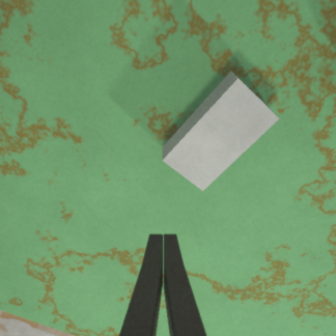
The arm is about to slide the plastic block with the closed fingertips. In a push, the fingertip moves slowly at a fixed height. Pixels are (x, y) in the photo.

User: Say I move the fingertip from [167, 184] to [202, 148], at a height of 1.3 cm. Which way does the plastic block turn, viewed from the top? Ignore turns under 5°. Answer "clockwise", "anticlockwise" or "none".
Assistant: none
